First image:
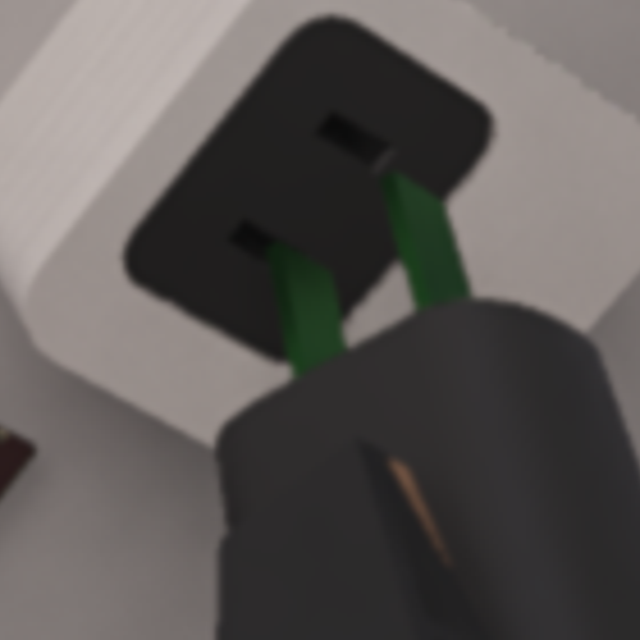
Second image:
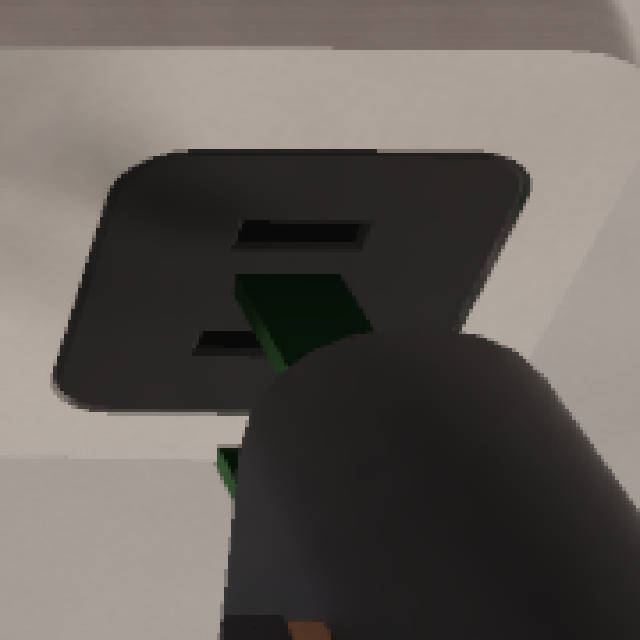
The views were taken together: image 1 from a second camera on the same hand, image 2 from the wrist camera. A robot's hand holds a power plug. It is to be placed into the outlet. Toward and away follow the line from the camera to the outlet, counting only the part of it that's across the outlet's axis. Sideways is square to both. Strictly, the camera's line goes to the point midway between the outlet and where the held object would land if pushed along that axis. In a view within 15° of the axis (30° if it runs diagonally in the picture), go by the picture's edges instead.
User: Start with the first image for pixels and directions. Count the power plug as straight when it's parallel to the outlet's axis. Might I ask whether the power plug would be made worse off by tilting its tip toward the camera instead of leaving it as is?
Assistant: Yes

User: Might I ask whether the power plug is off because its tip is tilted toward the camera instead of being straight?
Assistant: Yes

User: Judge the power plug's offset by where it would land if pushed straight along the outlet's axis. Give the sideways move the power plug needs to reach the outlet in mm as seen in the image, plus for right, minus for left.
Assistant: -1.1 mm

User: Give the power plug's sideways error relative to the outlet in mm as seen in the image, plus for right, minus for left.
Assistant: +1.1 mm

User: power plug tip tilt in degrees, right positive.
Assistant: 24.5

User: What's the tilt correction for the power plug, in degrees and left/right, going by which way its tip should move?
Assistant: 24.5° left

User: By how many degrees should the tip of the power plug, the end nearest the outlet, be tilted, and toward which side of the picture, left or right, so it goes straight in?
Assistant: 24.5° to the left
